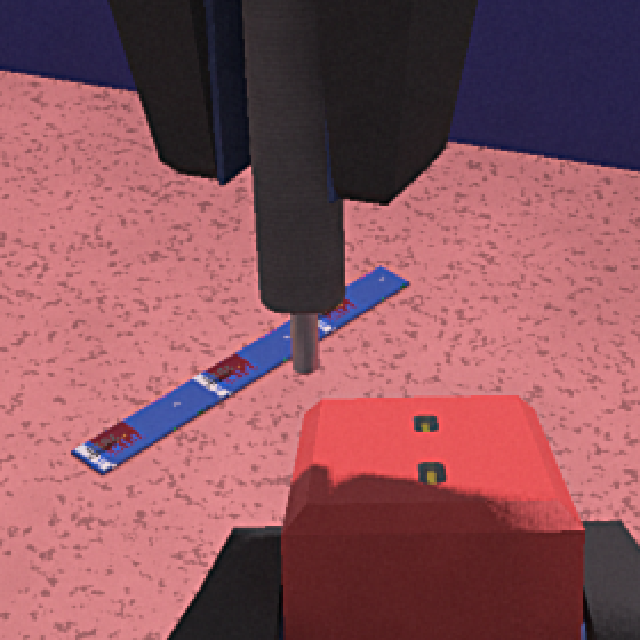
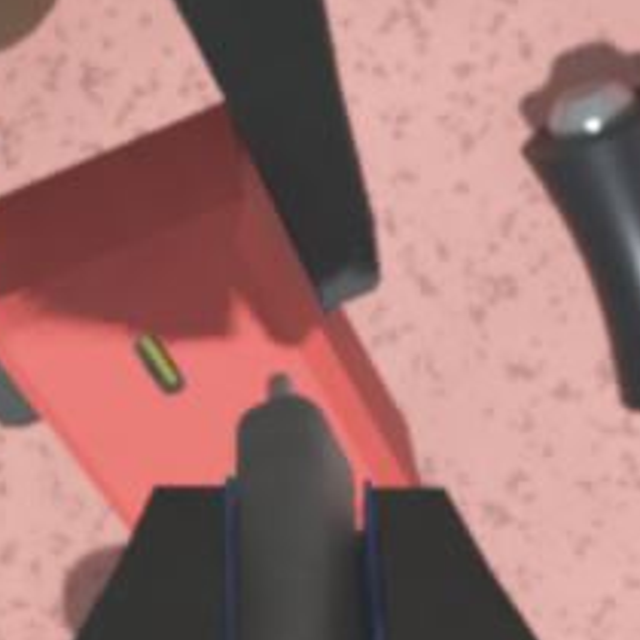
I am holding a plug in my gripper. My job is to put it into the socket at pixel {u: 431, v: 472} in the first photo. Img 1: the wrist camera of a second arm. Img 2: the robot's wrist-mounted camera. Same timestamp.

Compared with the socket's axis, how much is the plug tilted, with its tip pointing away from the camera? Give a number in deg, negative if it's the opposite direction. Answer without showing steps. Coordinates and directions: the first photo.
17
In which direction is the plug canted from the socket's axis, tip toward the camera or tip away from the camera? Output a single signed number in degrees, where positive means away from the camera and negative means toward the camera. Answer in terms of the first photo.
17
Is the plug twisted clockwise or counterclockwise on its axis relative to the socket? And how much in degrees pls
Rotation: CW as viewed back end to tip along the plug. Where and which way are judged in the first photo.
1 degree counterclockwise
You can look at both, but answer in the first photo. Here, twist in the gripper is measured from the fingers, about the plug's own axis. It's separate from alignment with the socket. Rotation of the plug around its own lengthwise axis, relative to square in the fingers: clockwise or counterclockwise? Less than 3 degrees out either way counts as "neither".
Counterclockwise
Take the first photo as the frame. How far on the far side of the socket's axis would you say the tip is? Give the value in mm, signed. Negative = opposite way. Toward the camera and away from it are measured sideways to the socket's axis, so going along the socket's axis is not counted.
-1
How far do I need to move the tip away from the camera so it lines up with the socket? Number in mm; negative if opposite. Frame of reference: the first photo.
1
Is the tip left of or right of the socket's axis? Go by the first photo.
Left
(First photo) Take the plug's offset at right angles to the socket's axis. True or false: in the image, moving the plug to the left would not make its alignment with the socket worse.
False
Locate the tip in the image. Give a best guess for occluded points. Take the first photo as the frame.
[306, 355]
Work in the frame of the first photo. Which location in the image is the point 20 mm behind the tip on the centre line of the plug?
[297, 152]
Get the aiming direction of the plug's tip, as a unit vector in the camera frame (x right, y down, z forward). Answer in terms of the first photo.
[0.03, 0.81, 0.59]
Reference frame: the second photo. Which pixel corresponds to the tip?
[293, 409]
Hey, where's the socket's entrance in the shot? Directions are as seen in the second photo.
[160, 366]
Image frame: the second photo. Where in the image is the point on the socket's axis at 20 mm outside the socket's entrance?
[181, 529]
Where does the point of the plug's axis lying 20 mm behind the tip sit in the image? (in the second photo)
[297, 539]
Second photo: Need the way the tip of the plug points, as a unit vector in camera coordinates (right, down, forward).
[0.04, -0.58, 0.81]
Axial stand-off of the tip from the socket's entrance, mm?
12 mm
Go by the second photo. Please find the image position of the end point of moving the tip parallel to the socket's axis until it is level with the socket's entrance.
[276, 313]
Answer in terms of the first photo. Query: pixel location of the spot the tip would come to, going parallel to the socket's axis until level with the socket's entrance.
[309, 476]
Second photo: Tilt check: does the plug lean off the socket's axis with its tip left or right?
Right
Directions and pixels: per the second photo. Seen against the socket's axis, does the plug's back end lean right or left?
Left
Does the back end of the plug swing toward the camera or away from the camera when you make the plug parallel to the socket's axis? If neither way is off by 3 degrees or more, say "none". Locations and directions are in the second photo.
Away
